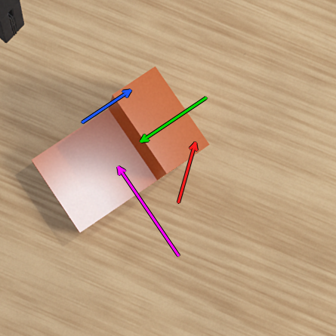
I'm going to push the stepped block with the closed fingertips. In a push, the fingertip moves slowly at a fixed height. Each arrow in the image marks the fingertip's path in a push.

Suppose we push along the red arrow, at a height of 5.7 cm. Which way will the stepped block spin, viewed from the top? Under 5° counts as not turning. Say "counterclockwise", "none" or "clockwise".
counterclockwise
